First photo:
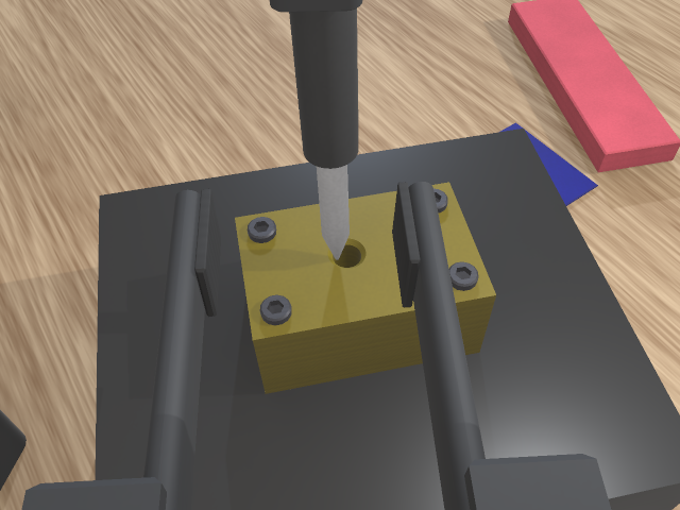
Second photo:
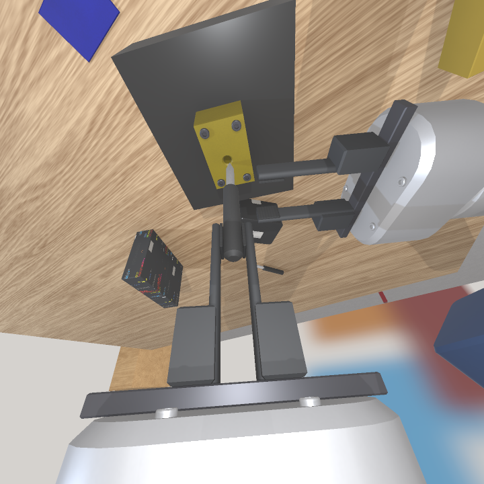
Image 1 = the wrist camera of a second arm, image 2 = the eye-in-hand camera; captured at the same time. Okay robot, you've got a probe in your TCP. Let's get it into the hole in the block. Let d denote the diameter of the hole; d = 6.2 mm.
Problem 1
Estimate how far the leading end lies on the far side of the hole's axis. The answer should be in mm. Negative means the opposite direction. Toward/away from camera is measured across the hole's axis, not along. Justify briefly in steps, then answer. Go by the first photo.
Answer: The first photo: leading end at (337, 258), hole at (346, 253)
The second photo: leading end at (229, 163), hole at (227, 160)
Let g be the gap along the axis, d the offset away from the first photo's camera, and s the offset to the right in the first photo
s ≈ -2.1 mm
In the first photo it looks -1.0 mm out along the axis: 0.61 g + 0.79 d + 0.01 s = -1.0
In the second photo it looks 1.4 mm across the axis (right is positive): -1.0 d - 0.02 s = 1.4
Solving: g = 0.2 mm, d = -1.4 mm
Final answer: -1.4

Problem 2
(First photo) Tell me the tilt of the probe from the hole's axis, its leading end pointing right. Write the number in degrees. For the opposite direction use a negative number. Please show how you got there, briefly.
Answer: Leading end at (337, 258)
50 mm back along its center line: (325, 61)
If it were straight, that would be at (330, 64)
The difference has a component of 4.1 px left
At about 6.44 px/mm, that's 4.1 / 6.44 = 0.6 mm
Its back end leans asin(0.6 / 50) = 1° that way, so its leading end points right
Final answer: 1

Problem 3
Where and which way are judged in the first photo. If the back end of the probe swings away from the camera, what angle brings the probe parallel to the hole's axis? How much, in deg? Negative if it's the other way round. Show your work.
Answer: If it were straight, the probe would be seen about 37° from end-on
It's seen about 38° from end-on
Its back end leans 38 - 37 = 1° farther from the camera, so its leading end points closer to the camera
Final answer: -1

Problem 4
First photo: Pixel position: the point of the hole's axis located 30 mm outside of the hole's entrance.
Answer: (345, 151)

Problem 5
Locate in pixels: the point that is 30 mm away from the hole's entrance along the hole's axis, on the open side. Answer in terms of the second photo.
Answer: (229, 185)

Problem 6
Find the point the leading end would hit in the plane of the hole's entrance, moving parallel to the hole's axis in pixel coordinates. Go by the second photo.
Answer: (229, 163)

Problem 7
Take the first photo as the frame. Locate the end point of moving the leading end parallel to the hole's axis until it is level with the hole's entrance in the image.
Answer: (337, 258)
